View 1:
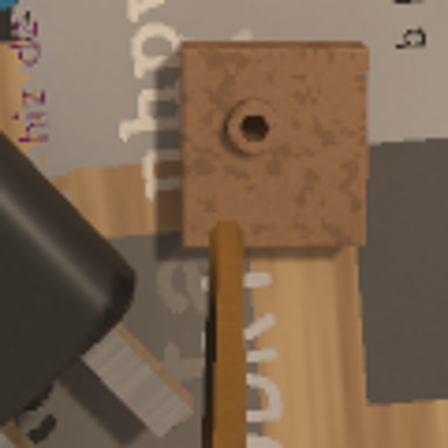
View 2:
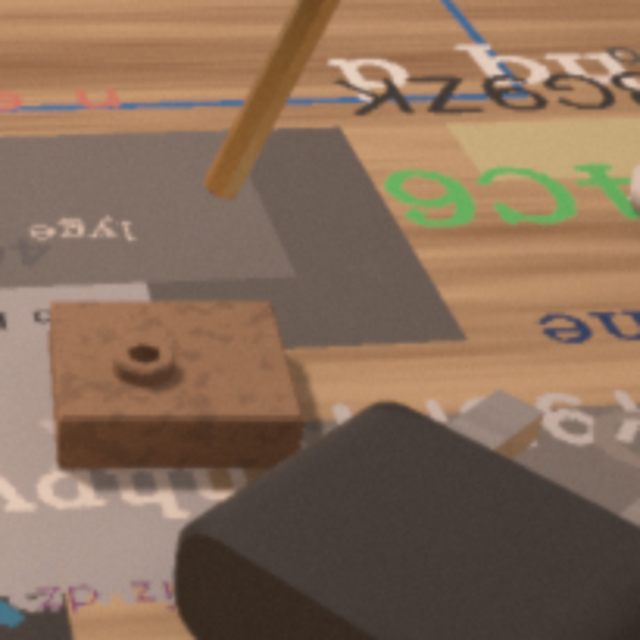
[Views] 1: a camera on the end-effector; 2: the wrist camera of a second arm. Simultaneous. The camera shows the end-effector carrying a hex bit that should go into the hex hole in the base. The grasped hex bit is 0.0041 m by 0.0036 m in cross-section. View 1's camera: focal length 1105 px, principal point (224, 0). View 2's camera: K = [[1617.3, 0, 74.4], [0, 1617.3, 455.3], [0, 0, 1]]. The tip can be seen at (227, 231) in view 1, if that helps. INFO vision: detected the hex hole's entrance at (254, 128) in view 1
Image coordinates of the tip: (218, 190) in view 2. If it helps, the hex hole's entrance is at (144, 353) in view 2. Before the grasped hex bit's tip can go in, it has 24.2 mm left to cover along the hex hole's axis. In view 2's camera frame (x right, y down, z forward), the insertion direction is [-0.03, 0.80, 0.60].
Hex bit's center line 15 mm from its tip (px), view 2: (280, 72)
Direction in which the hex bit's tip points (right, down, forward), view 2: [-0.38, 0.73, 0.57]
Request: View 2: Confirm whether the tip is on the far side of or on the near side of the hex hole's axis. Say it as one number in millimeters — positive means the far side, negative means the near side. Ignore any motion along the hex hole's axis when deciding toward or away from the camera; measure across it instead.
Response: -3
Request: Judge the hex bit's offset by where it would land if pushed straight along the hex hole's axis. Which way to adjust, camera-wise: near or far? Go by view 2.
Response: Far.
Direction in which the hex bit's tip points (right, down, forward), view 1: [0.01, -0.46, 0.89]
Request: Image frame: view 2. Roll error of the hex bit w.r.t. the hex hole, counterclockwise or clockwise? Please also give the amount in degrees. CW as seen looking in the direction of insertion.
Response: Can't tell exactly from this view: probably between 10.0 degrees clockwise and 20.0 degrees counterclockwise. I'd look again from closer, or from another side.
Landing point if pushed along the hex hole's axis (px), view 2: (200, 373)
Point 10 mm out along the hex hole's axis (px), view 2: (149, 282)
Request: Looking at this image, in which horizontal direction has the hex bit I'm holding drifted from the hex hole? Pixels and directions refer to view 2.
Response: To the right.
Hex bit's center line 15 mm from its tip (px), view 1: (225, 323)
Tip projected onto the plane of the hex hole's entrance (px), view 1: (223, 173)
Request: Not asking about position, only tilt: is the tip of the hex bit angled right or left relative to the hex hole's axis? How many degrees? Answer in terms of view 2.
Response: 20.3 degrees left
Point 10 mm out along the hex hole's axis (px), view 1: (257, 147)
